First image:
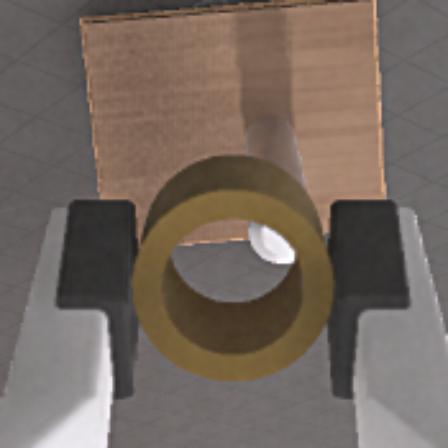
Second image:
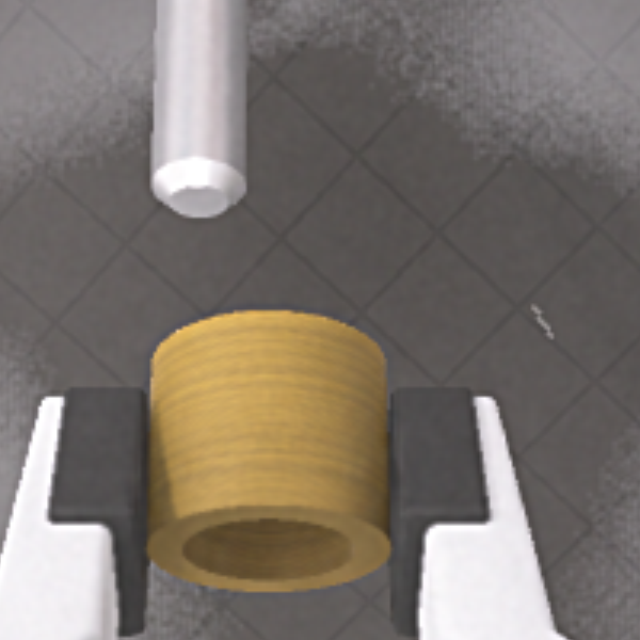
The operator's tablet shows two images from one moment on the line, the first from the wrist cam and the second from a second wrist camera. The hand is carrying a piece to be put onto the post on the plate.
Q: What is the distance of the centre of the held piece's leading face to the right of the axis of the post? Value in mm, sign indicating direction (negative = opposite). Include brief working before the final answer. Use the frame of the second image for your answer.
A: Leading end at (268, 365), post at (198, 201)
Gap along the axis ≈ 16.1 mm
Pushed straight on, it lands at (268, 220)
Its miss has a component of 70.3 px right
Scale that way ≈ 10.21 px/mm
Offset = 70.3 / 10.21 = 6.9 mm
Final answer: 6.9
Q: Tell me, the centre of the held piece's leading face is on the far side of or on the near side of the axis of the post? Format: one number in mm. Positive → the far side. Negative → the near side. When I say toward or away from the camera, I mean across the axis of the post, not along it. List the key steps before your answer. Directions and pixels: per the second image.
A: The second image: leading end at (268, 365), post at (198, 201)
The first image: leading end at (232, 242), post at (282, 234)
Let g be the gap along the axis, d the offset away from the second image's camera, and s the offset to the right in the second image
s ≈ 6.9 mm
In the second image it looks 15.2 mm out along the axis: 0.84 g + 0.54 d - 0.01 s = 15.2
In the first image it looks 0.1 mm out along the axis: 0.27 g - 0.95 d - 0.16 s = 0.1
Solving: g = 16.1 mm, d = 3.3 mm
Final answer: 3.3
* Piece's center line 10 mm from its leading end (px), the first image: (232, 265)
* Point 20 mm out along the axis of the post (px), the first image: (288, 278)
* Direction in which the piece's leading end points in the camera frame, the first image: [0.00, -0.31, 0.95]
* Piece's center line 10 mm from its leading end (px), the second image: (268, 461)
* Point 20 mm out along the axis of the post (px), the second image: (195, 386)
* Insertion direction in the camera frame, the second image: [0.00, -0.93, 0.38]
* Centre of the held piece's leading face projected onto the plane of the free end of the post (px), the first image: (232, 210)
